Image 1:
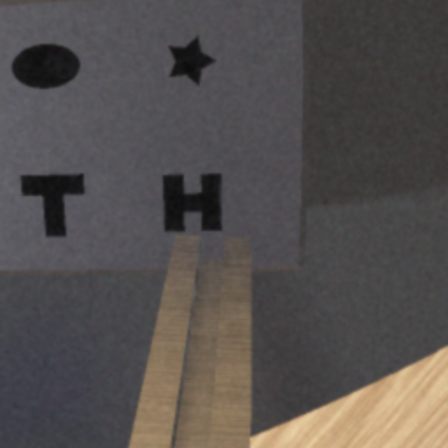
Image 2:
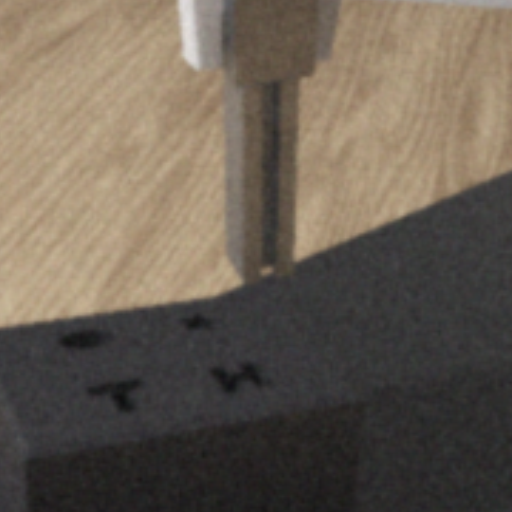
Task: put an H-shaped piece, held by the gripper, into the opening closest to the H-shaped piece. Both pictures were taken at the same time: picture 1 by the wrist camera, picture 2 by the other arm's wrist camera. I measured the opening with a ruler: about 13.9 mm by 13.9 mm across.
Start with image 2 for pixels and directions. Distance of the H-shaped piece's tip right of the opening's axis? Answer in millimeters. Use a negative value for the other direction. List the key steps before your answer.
Tip at (259, 264), opening at (240, 376)
Gap along the axis ≈ 34.2 mm
Pushed straight in, it lands at (254, 381)
Its miss has a component of 13.9 px right
Scale that way ≈ 3.76 px/mm
Offset = 13.9 / 3.76 = 3.7 mm
Final answer: 3.7
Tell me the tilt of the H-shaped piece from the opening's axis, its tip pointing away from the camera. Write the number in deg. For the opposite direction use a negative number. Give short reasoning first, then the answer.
If it were straight, the H-shaped piece would be seen about 65° from end-on
It's seen about 54° from end-on
Its back end leans 65 - 54 = 11° towards the camera, so its tip points away from the camera
Final answer: 11
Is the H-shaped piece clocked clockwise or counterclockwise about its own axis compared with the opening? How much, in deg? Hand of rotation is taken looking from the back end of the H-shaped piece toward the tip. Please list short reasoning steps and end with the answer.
Across its tip, its midline runs from (234, 269) to (284, 258)
Matched to the opening, that would run from (234, 270) to (284, 258)
So it's rolled about 1° clockwise
Final answer: Clockwise, 1 degree
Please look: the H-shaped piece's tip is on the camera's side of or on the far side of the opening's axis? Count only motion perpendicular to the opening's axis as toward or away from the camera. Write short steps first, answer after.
Image 2: tip at (259, 264), opening at (240, 376)
Image 1: tip at (212, 268), opening at (192, 202)
Let g be the gap along the axis, d the offset away from image 2's camera, and s the offset to the right in image 2
s ≈ 3.7 mm
In image 2 it looks 28.6 mm out along the axis: 0.87 g + 0.5 d = 28.6
In image 1 it looks 12.3 mm out along the axis: 0.26 g - 0.85 d + 0.45 s = 12.3
Solving: g = 34.1 mm, d = -2.1 mm
Final answer: Camera's side
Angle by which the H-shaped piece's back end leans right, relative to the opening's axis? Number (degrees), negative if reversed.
-2
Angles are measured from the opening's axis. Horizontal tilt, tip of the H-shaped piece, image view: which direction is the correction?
Left
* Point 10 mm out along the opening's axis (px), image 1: (194, 214)
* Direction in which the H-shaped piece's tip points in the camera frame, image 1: [0.10, -0.41, 0.90]
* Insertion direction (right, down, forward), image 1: [0.00, -0.25, 0.97]
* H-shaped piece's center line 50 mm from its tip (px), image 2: (260, 86)
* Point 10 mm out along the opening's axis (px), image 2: (242, 343)
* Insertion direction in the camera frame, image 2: [-0.03, 0.87, 0.50]
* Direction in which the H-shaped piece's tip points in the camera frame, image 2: [0.01, 0.75, 0.66]
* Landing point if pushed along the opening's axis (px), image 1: (204, 216)
